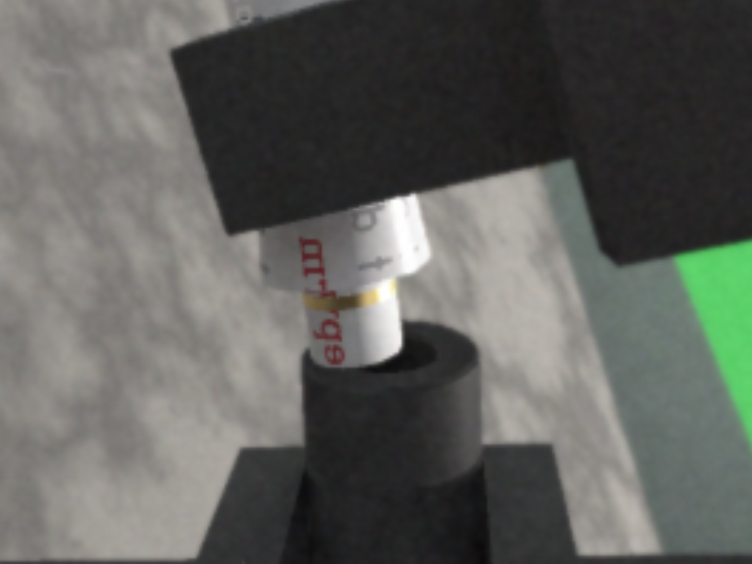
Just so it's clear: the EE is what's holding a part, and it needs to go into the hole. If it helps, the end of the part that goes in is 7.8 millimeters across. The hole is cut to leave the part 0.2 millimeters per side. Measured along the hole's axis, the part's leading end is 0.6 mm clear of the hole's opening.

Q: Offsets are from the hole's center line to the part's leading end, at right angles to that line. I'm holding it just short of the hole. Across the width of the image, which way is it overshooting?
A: To the left.
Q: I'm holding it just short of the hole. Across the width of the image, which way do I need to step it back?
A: To the right.
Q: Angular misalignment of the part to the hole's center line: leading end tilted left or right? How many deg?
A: Right, 6 degrees
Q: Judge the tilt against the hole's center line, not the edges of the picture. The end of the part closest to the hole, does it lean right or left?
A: It leans right.
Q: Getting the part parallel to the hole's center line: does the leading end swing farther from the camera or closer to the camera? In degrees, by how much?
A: Farther, 4 degrees
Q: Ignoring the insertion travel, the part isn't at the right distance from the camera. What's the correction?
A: Move it farther from the camera.
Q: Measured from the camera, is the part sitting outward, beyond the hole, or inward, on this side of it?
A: Inward
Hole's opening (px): (390, 351)
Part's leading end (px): (357, 351)
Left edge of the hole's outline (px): (342, 353)
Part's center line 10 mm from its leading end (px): (340, 235)
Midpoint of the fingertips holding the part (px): (258, 107)
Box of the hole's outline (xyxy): [342, 333, 437, 371]
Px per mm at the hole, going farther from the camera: 4.7
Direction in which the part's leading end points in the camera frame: [0.14, 0.99, 0.07]
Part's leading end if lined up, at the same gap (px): (389, 344)
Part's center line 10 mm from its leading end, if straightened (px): (352, 236)
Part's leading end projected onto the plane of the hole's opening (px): (357, 358)
